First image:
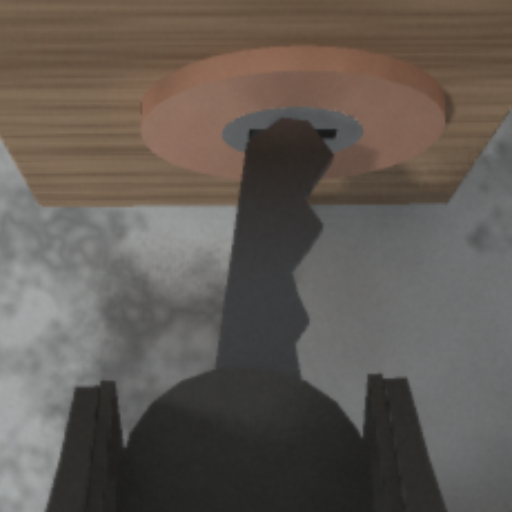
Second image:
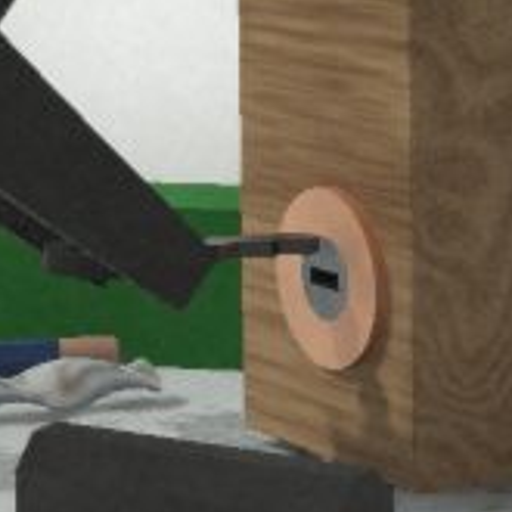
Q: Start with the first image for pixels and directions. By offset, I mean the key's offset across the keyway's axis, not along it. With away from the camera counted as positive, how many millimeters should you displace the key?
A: 6.4 mm
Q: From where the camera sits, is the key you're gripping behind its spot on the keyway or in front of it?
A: In front
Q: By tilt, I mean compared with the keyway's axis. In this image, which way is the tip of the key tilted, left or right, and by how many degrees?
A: Right, 9 degrees
